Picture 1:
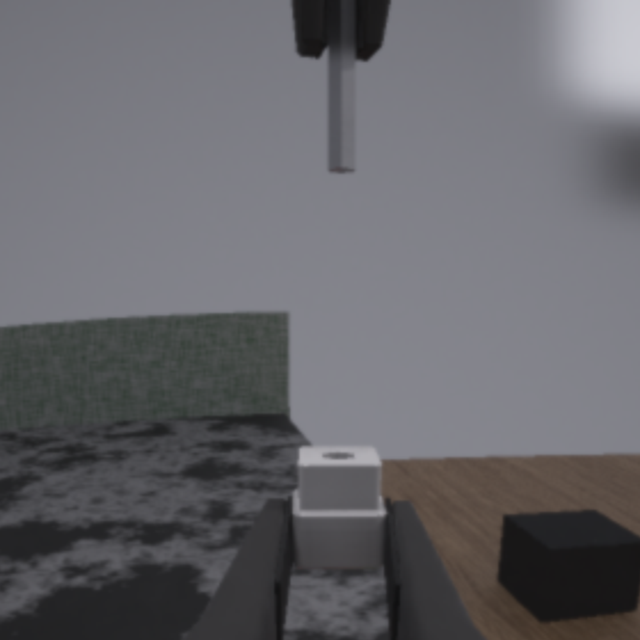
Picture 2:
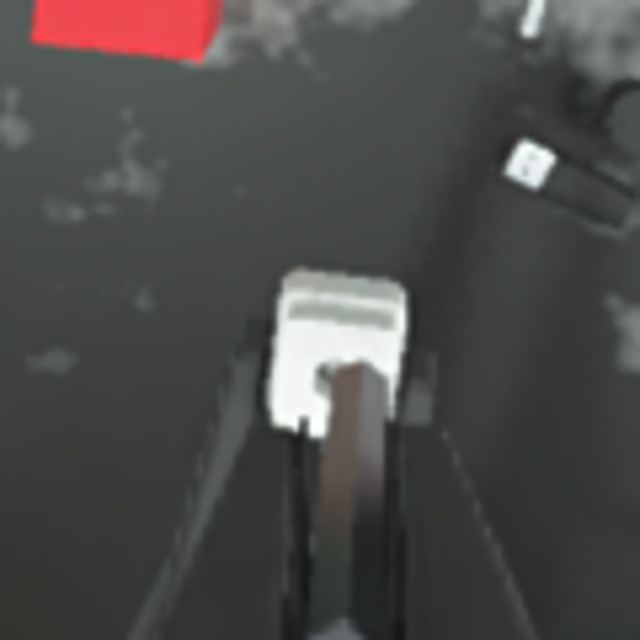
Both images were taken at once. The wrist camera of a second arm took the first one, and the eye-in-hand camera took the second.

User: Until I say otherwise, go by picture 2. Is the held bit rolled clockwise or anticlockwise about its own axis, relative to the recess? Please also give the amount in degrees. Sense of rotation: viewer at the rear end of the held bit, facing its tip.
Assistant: Unclear from this view: probably between 19° clockwise and 9° anticlockwise. I'd look again from closer, or from another side.
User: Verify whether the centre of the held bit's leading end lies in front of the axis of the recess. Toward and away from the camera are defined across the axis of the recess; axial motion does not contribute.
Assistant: yes
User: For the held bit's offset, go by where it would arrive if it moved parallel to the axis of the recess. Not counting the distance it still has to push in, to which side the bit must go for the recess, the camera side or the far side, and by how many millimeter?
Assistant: To the far side, 24.3 mm.
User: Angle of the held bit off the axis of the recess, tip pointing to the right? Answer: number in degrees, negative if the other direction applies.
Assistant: 1
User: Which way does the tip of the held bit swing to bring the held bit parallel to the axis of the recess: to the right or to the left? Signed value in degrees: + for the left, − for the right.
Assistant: 1
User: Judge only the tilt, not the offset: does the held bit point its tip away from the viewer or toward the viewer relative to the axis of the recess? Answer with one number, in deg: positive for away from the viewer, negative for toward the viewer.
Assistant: -2
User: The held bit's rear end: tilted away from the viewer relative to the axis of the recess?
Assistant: yes
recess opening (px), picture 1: (338, 455)
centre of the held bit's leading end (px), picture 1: (341, 171)
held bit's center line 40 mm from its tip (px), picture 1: (341, 27)
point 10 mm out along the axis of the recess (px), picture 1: (339, 413)
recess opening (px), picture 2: (335, 381)
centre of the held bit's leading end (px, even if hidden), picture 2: (358, 385)
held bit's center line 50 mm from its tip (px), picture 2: (345, 583)
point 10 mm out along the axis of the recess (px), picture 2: (334, 402)
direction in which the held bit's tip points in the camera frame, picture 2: [0.02, -0.45, 0.89]
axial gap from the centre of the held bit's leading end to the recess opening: 69.2 mm
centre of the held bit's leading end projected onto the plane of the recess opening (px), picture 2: (361, 238)
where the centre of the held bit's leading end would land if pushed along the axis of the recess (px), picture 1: (338, 435)
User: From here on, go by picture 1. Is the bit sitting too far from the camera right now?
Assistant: Yes
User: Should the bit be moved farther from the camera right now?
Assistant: No
